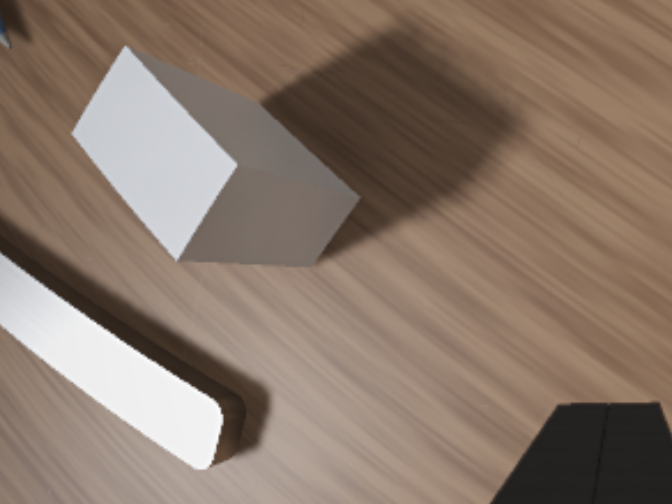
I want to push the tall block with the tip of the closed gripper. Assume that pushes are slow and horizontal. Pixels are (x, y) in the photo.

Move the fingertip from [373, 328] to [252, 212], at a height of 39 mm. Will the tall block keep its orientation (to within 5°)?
Yes
